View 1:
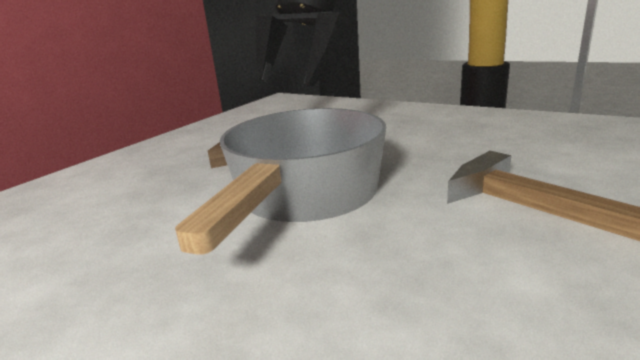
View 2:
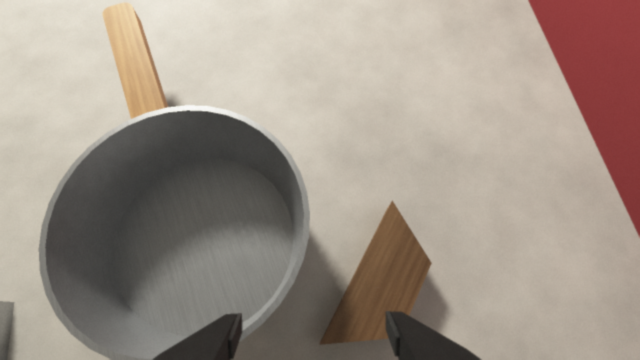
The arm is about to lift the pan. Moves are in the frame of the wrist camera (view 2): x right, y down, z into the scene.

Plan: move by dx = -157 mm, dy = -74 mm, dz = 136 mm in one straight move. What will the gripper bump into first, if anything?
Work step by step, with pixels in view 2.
Path of the gripper's tip: (314, 320) to (125, 167)
Height above the table: 86 mm to -17 mm
After 58 mm, a finger hits the pan at (300, 261).
Answer: The pan

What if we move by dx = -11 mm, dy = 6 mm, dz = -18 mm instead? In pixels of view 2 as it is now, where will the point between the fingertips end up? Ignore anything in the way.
(286, 350)

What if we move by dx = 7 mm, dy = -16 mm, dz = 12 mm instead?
(328, 278)

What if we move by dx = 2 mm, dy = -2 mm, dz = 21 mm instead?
(319, 302)

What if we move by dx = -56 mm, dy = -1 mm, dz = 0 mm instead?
(191, 318)

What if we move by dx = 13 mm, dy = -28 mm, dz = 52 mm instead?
(337, 240)

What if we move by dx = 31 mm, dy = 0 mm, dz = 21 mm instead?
(375, 305)
